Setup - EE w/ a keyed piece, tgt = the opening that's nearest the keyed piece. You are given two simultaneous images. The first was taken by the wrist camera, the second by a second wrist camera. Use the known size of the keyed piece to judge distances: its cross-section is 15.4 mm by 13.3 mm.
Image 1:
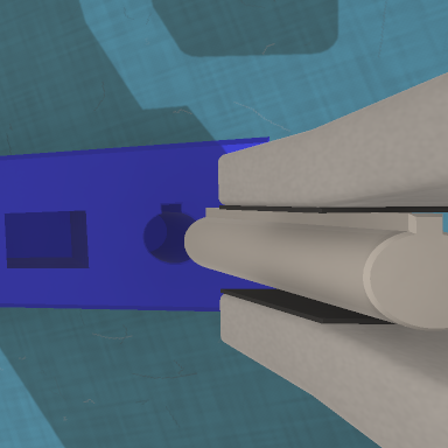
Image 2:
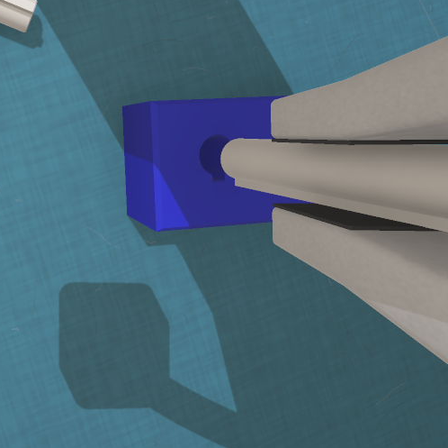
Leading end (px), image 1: (213,242)
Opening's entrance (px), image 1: (174,237)
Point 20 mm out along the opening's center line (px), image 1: (213,245)
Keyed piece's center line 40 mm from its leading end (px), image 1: (361,268)
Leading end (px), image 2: (238,158)
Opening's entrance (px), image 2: (218,155)
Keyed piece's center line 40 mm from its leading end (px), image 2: (407,177)
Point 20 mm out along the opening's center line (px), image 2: (269,160)
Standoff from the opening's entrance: 12.6 mm
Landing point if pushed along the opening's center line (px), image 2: (209,155)
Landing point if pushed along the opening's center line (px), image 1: (188,237)
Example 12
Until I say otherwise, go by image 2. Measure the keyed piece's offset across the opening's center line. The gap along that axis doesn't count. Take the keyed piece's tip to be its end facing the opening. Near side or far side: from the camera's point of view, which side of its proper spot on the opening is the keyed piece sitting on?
Near side
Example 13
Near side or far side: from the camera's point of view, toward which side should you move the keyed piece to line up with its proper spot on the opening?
Far side
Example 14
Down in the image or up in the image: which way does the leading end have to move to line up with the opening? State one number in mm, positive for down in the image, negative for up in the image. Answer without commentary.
-0.5
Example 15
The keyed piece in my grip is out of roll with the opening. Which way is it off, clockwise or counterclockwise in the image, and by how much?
Clockwise, by 2°.
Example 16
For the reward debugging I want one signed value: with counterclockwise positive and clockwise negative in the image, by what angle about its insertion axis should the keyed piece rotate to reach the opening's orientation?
2°
